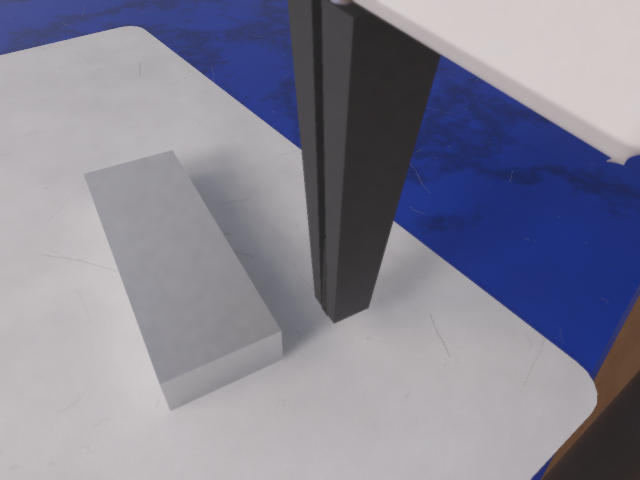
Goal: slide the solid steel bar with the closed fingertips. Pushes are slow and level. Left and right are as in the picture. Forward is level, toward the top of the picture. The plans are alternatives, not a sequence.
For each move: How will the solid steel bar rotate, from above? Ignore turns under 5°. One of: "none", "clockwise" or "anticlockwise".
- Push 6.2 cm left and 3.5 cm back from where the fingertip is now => clockwise
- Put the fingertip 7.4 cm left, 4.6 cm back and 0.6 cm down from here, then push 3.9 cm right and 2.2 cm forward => anticlockwise
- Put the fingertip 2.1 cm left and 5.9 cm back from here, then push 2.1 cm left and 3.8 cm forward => none
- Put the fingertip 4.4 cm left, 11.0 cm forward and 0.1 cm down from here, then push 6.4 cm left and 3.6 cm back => anticlockwise
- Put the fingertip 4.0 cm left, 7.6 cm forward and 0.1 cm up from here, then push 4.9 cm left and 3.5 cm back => anticlockwise
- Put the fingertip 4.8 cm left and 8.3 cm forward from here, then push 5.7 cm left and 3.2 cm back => anticlockwise
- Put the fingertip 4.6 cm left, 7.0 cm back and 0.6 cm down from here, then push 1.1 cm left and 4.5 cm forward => none
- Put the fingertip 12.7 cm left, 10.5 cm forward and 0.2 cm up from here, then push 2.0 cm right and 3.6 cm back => none
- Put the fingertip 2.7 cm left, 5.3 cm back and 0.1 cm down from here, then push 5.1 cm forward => anticlockwise
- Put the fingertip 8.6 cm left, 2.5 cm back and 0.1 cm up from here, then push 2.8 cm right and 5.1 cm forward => anticlockwise
